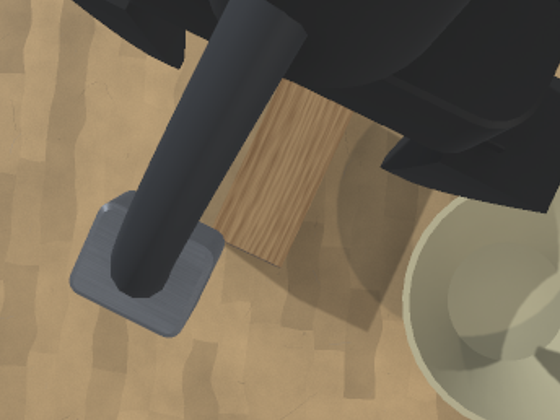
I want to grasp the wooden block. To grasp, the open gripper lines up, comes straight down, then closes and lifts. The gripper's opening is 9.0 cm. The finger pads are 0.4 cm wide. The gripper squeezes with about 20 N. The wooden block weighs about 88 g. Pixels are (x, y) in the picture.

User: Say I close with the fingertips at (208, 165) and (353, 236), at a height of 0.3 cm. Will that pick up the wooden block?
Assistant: Yes.
